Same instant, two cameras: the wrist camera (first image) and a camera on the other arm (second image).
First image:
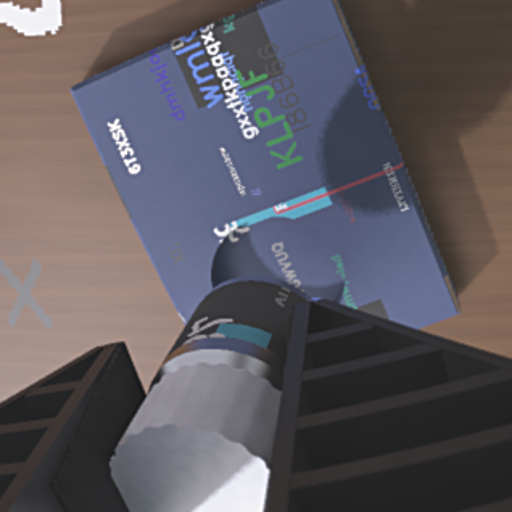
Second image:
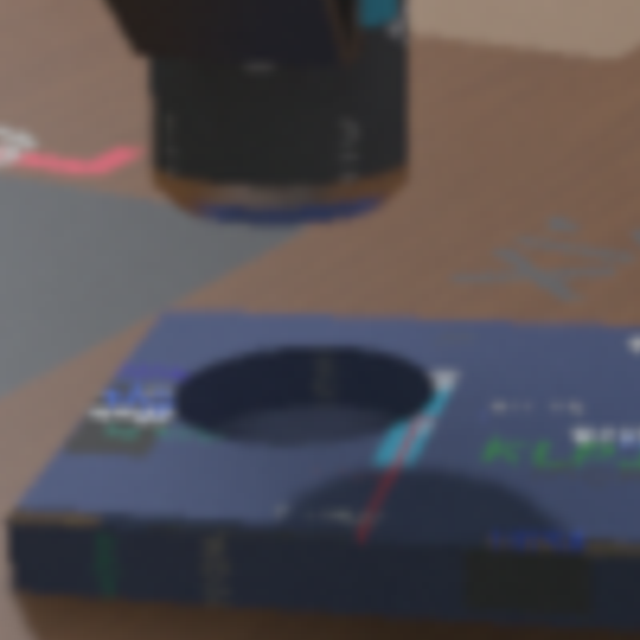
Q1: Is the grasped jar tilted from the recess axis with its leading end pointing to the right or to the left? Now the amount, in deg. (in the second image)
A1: Left, 2 deg
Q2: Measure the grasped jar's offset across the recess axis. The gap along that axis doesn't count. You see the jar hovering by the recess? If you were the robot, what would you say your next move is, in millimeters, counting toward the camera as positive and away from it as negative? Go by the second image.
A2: +1 mm
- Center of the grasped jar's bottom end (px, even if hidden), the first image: (265,334)
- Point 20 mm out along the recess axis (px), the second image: (291,161)
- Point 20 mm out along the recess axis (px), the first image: (263,338)
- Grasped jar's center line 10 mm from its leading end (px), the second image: (279,79)
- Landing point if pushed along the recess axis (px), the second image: (291,390)
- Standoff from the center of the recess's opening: 16 mm
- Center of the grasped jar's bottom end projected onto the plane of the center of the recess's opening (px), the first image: (276,287)
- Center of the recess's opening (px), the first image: (277,279)
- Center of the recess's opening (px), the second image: (303,393)
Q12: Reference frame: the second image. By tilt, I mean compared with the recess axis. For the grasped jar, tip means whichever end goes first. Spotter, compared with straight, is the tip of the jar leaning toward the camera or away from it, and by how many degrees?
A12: Toward the camera, 6°
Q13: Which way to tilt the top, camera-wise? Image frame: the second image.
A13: Toward the camera.
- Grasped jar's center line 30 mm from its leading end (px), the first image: (210,465)
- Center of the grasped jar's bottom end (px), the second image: (281,202)
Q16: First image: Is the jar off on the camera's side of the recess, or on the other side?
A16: the other side
